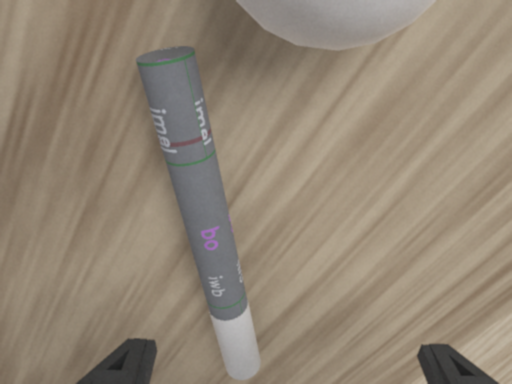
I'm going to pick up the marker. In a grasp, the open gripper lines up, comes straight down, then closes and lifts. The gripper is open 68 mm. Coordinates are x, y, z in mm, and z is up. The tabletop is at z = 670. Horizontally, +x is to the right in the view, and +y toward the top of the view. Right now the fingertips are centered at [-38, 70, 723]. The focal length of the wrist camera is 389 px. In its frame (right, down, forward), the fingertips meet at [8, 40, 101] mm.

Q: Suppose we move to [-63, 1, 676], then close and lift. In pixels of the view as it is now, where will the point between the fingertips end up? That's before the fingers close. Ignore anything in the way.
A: [220, 350]

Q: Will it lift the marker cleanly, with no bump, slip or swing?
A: Yes.
